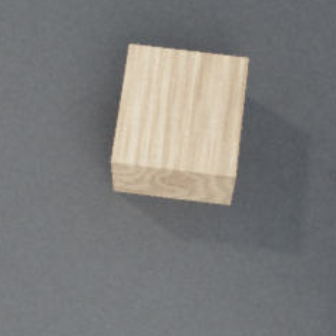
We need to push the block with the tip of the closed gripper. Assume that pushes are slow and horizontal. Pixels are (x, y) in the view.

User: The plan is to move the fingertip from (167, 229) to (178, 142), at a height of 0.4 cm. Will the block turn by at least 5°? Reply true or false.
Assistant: false
